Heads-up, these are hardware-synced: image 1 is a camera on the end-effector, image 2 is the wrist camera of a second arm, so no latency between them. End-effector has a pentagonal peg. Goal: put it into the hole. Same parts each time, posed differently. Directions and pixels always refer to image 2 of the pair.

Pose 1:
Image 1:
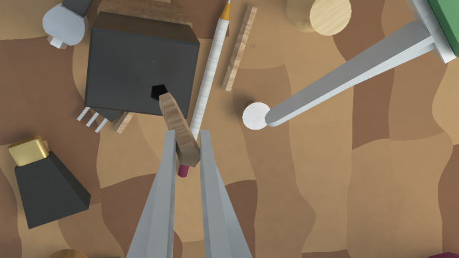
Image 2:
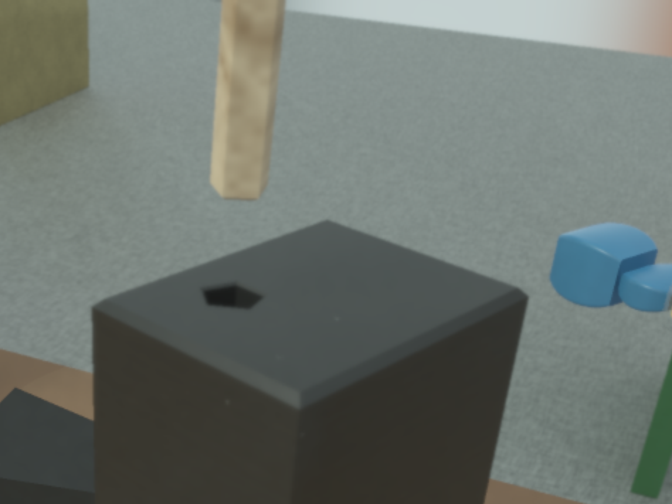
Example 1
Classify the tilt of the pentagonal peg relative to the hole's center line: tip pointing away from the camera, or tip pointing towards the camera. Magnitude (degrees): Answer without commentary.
Away, 5 deg

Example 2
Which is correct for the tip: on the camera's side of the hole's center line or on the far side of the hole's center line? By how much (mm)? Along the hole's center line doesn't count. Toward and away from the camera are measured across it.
Camera's side, 3 mm

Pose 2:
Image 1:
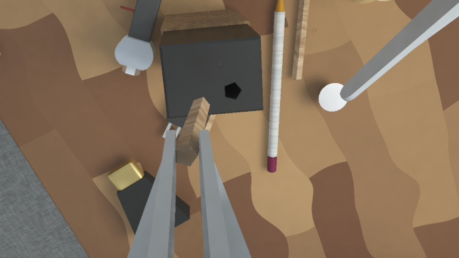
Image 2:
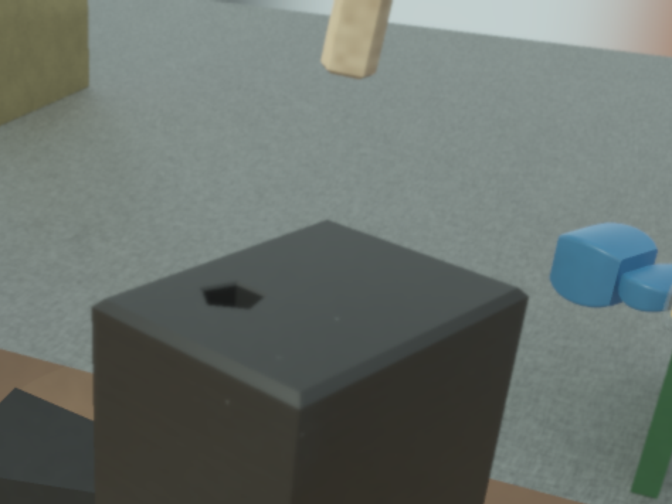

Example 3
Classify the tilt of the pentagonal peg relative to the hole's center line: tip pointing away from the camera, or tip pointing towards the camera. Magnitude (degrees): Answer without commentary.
Towards, 2 deg

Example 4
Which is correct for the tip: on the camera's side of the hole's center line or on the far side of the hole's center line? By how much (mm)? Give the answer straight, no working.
Far side, 10 mm

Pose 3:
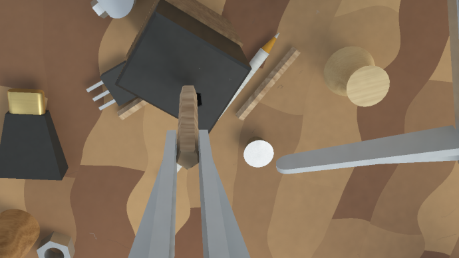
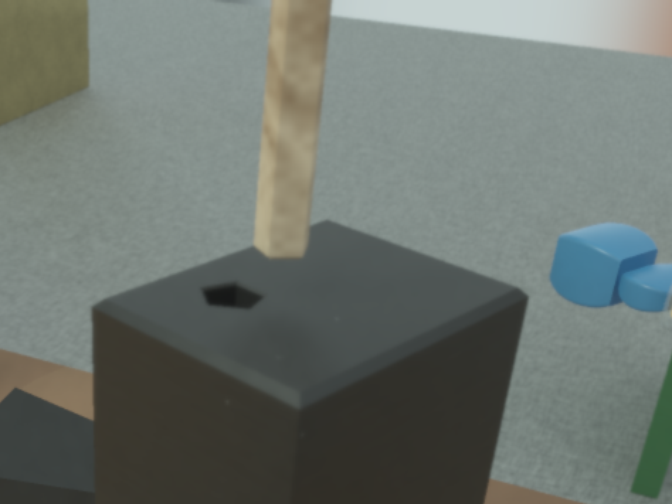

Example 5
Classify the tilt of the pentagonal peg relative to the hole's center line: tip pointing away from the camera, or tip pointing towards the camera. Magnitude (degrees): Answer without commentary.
Towards, 1 deg

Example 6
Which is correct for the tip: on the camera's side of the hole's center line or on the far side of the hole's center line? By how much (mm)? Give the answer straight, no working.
Far side, 1 mm
